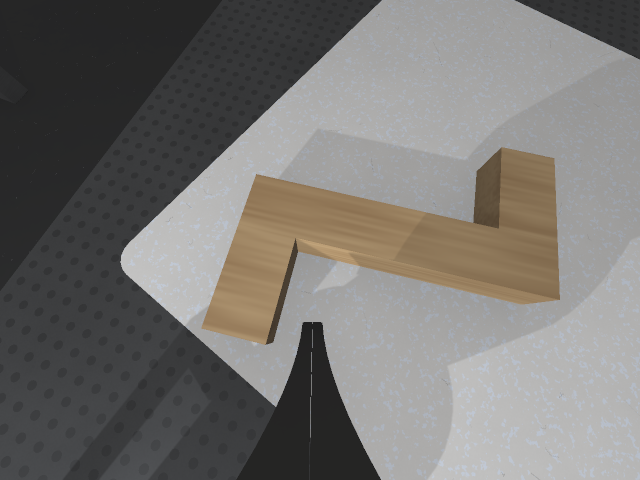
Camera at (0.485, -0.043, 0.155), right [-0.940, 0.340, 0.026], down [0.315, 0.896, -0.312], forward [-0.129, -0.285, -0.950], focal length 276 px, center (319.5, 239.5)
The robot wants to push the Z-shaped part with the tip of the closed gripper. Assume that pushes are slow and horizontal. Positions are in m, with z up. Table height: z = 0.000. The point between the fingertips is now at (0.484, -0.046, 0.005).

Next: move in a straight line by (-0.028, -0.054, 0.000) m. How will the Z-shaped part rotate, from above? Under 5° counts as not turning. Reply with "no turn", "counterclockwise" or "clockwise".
clockwise

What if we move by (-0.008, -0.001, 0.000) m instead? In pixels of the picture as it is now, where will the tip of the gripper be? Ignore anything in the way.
(326, 317)
